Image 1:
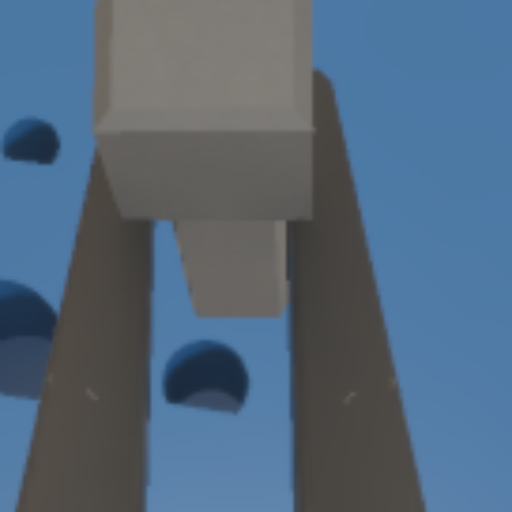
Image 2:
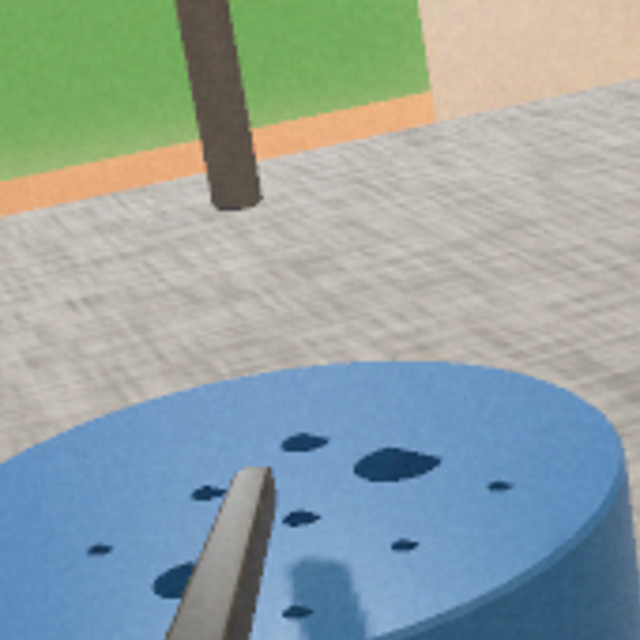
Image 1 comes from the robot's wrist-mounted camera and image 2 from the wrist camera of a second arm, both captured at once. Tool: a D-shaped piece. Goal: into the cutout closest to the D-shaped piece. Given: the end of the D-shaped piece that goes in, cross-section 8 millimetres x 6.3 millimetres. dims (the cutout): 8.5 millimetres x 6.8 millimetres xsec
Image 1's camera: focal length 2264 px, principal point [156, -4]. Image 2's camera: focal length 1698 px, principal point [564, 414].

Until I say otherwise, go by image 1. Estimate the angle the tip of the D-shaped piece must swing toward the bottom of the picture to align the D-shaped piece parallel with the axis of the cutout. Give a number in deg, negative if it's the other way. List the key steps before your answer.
Tip at [239, 292]
50 mm back along its center line: [218, 136]
If it were straight, that would be at [236, 138]
The difference has a component of 1.9 px toward the top of the picture
At about 15.78 px/mm, that's 1.9 / 15.78 = 0.1 mm
Its top leans asin(0.1 / 50) = 0° that way
Answer: 0
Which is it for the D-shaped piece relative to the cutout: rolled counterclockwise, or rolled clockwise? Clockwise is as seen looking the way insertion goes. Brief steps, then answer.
Across its tip, its midline runs from [197, 292] to [281, 292]
Matched to the cutout, that would run from [197, 286] to [281, 298]
So it's rolled about 8° counterclockwise
Answer: Counterclockwise
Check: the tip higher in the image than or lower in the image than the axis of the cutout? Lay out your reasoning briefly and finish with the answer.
Tip at [239, 292], cutout at [205, 382]
Gap along the axis ≈ 41.4 mm
Pushed straight in, it lands at [240, 370]
Its miss has a component of 12.1 px toward the top of the picture
Scale that way ≈ 10.03 px/mm
Offset = 12.1 / 10.03 = 1.2 mm
Answer: Higher
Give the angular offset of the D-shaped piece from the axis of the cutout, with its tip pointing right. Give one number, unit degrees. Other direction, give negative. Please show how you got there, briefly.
Tip at [239, 292]
50 mm back along its center line: [218, 136]
If it were straight, that would be at [236, 138]
The difference has a component of 18.4 px left
At about 16.41 px/mm, that's 18.4 / 16.41 = 1.1 mm
Its top leans asin(1.1 / 50) = 1° that way, so its tip points right
Answer: 1
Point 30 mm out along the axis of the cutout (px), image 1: [199, 330]
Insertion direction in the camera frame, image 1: [0.04, 0.31, 0.95]
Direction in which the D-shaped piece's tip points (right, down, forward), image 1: [0.06, 0.32, 0.95]
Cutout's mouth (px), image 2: [305, 441]
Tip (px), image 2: [238, 205]
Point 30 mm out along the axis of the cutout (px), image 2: [273, 271]
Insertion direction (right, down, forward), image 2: [0.12, 0.92, 0.38]
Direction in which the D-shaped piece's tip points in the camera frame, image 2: [0.10, 0.92, 0.39]
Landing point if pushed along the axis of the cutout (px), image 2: [284, 442]
